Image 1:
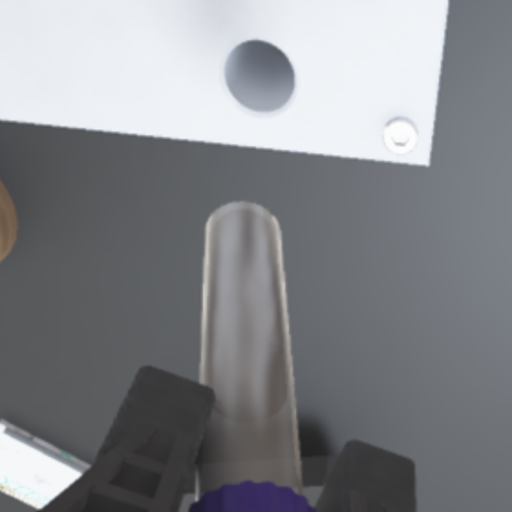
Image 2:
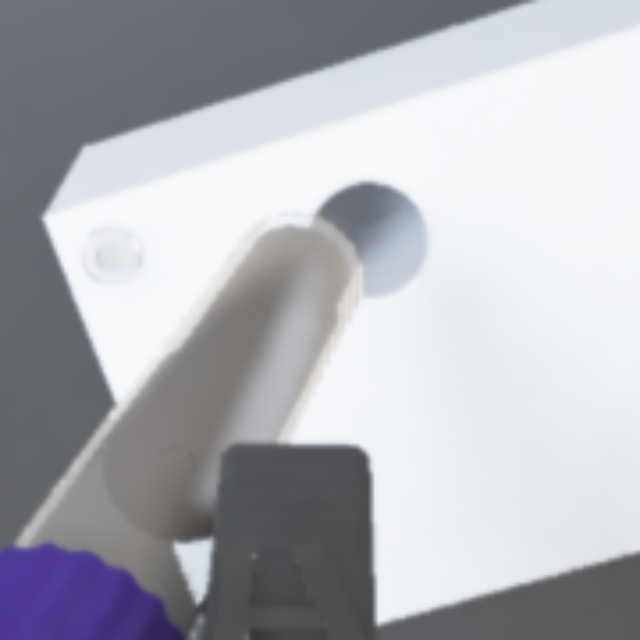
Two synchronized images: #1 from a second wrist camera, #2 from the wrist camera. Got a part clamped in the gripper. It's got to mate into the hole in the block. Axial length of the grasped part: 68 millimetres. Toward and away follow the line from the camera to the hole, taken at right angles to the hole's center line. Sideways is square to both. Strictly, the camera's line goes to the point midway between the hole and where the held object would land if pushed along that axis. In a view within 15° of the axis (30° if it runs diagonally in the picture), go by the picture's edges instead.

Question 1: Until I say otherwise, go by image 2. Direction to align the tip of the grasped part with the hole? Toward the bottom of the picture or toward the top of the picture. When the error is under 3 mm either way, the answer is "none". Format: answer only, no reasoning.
Down
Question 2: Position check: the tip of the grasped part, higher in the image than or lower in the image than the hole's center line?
Higher
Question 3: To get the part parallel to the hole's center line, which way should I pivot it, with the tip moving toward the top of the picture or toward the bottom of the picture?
Down
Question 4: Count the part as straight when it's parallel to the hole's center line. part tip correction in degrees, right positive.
-11
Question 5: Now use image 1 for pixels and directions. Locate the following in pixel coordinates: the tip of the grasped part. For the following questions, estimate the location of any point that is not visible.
(243, 232)
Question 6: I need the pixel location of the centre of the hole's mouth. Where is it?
(259, 78)
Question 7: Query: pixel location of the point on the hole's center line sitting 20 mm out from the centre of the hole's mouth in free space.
(236, 125)
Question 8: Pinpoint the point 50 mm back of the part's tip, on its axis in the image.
(249, 467)
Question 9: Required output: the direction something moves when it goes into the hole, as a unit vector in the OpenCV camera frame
[0.07, -0.66, 0.75]
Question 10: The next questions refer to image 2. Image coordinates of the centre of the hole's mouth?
(368, 243)
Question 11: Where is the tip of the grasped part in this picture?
(299, 273)
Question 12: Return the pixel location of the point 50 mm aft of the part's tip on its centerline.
(114, 576)
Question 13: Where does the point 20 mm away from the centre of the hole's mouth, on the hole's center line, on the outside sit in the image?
(372, 304)
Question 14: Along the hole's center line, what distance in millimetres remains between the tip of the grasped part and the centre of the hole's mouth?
35.9 mm
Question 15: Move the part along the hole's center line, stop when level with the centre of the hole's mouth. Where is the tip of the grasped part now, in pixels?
(305, 167)
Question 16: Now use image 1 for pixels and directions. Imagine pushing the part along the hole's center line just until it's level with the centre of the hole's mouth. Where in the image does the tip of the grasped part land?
(280, 133)
